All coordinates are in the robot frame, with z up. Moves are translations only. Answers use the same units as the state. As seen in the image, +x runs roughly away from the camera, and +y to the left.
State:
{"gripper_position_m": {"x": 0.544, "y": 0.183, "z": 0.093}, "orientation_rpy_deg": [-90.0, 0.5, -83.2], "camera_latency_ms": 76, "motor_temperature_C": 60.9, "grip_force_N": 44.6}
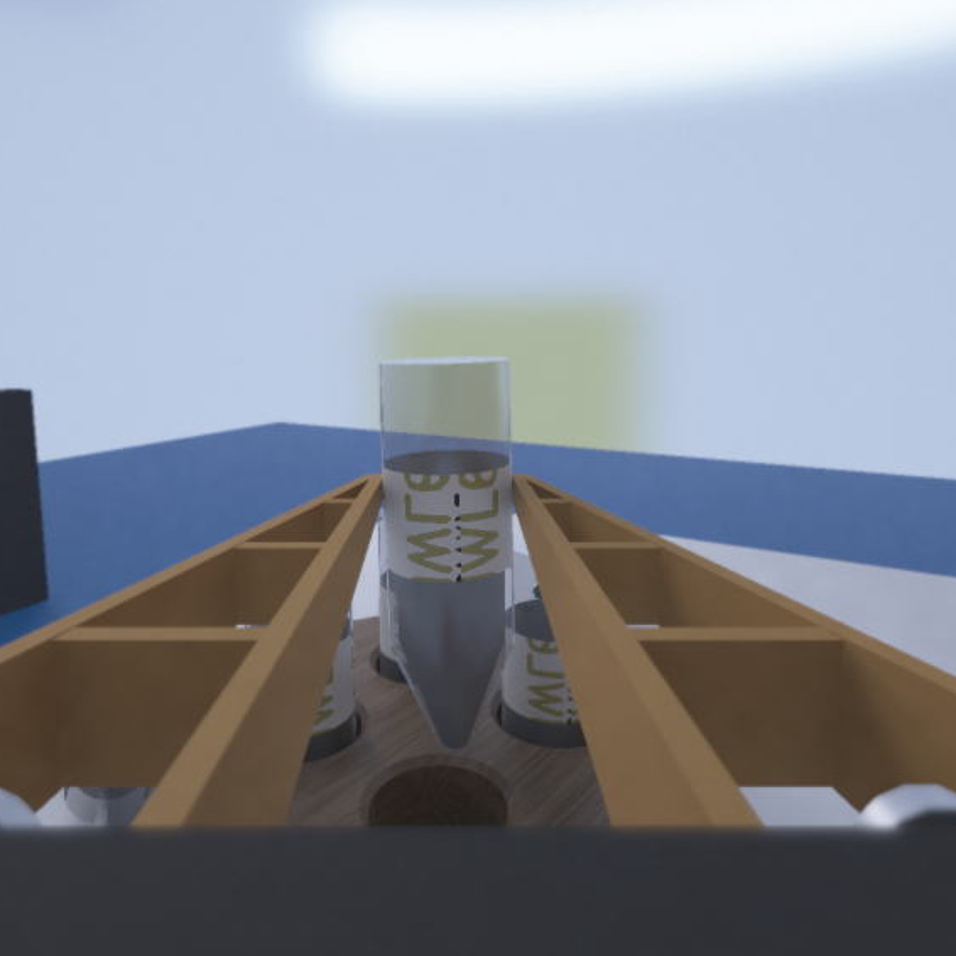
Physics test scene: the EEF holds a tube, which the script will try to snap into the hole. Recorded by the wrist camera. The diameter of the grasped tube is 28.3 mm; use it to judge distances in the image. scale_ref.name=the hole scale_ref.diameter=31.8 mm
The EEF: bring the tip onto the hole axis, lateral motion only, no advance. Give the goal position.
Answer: {"x": 0.539, "y": 0.186, "z": 0.093}

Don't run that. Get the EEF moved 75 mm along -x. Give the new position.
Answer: {"x": 0.469, "y": 0.183, "z": 0.093}
